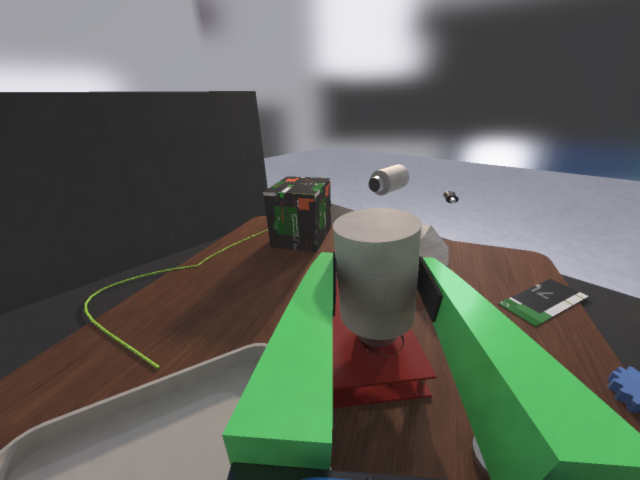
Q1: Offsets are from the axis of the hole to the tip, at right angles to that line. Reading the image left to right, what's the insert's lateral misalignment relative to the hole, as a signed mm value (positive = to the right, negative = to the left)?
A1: -3.3 mm
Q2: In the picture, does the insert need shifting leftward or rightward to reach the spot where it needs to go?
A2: It needs shifting rightward.
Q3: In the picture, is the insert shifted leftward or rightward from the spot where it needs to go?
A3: It's shifted leftward.
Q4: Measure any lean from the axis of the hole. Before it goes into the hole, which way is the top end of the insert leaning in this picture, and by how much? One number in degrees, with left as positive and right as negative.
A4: 4°
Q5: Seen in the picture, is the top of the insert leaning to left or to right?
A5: left
